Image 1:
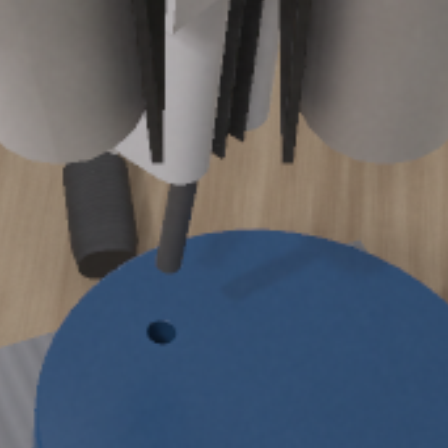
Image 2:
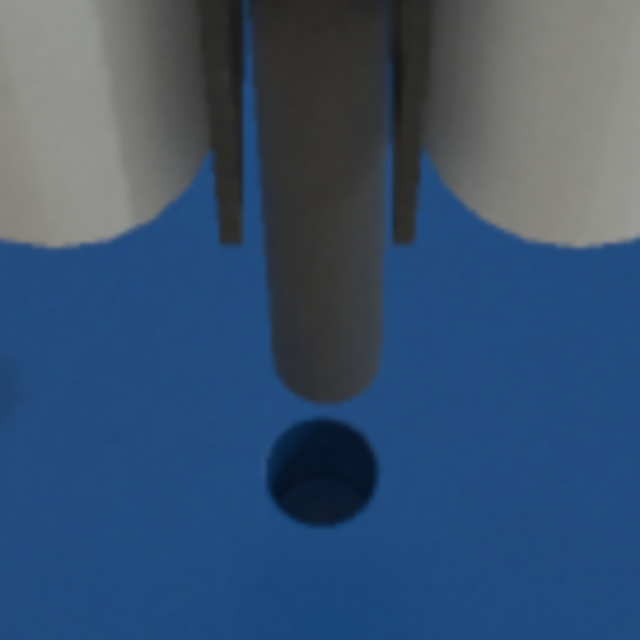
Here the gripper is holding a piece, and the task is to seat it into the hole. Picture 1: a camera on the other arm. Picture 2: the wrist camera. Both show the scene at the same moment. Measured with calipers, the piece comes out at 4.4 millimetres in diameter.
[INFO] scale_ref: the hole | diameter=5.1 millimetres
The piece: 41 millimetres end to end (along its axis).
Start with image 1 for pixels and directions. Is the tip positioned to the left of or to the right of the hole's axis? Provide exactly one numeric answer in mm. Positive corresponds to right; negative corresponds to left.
-0.6
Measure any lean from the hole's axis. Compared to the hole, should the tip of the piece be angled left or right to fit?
Right.
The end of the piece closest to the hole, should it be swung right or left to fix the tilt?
It should be swung right.
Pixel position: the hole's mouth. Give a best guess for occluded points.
[161, 331]
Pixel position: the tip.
[168, 263]
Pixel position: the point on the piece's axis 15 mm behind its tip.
[179, 205]
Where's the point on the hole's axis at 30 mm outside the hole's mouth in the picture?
[178, 219]
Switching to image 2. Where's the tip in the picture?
[326, 352]
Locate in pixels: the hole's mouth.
[321, 471]
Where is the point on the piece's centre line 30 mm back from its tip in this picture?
[319, 21]
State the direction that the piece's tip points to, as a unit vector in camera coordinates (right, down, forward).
[0.01, 0.42, 0.91]
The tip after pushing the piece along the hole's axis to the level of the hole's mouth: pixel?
[328, 480]
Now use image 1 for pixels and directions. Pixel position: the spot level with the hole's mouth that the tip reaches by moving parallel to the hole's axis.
[158, 331]
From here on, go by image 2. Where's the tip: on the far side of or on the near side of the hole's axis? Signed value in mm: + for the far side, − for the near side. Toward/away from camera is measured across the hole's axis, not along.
-0.5
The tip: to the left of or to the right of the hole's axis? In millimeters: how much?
Right, 0.3 mm
